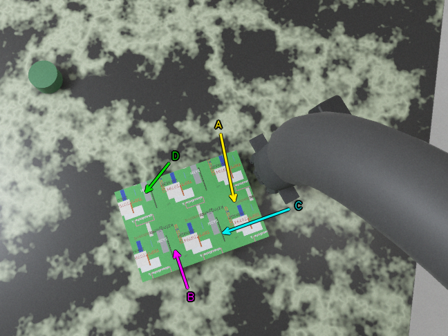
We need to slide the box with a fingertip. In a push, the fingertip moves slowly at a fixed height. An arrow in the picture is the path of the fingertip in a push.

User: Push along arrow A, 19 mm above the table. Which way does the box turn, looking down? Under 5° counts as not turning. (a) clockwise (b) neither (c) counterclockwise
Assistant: a
